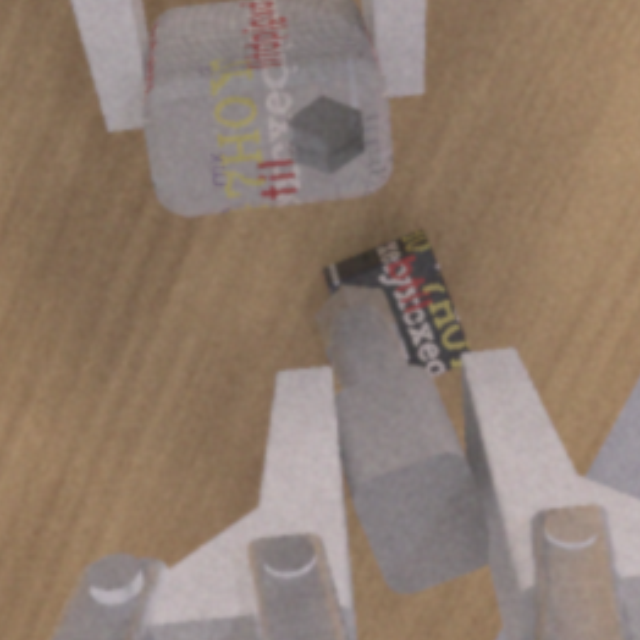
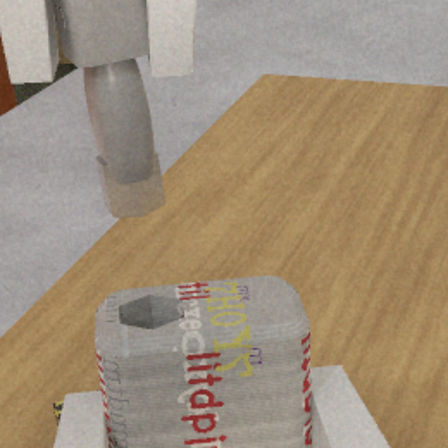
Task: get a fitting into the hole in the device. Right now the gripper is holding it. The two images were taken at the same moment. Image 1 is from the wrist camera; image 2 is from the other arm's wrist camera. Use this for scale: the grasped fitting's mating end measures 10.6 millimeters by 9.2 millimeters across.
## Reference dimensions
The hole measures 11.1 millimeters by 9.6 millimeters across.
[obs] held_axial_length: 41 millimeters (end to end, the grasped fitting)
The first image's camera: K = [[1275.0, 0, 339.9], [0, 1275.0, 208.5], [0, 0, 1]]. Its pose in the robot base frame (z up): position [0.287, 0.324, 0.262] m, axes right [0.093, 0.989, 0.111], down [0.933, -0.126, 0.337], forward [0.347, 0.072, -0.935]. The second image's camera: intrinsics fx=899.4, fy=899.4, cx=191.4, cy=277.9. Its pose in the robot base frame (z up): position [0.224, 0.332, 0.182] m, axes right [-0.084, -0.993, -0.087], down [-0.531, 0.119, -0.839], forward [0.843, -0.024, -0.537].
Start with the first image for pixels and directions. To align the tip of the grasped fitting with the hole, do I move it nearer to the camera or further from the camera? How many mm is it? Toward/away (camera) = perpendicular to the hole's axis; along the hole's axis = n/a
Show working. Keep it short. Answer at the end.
The first image: tip at [354, 316], hole at [326, 135]
The second image: tip at [135, 206], hole at [151, 311]
Let g be the gap along the axis, d the offset away from the first image's camera, and s the offset to the right in the first image
s ≈ -1.3 mm
In the first image it looks 23.6 mm out along the axis: 0.4 g + 0.92 d + 0.01 s = 23.6
In the second image it looks 17.5 mm out along the axis: 0.88 g + 0.46 d - 0.04 s = 17.5
Solving: g = 8.3 mm, d = 22.1 mm
Answer: Nearer, 22.1 mm
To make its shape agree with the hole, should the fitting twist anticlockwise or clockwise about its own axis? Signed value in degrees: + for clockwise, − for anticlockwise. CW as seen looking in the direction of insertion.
+14
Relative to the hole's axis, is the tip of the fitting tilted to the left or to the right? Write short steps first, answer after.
Tip at [354, 316]
30 mm back along its center line: [403, 456]
If it were straight, that would be at [384, 460]
The difference has a component of 19.1 px to the right
At about 9.24 px/mm, that's 19.1 / 9.24 = 2.1 mm
Its back end leans asin(2.1 / 30) = 4° that way, so its tip points to the left
Answer: Left
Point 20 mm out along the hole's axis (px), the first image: [341, 205]
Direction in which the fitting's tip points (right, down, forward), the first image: [-0.17, -0.43, 0.89]
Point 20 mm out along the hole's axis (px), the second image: [137, 183]
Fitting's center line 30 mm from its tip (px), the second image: [102, 23]
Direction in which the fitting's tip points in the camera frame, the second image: [0.14, 0.89, 0.44]
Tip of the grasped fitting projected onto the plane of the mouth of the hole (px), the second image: [140, 251]
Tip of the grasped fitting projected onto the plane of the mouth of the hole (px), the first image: [348, 285]
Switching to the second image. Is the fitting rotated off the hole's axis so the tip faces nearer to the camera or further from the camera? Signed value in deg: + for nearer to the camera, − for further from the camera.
0
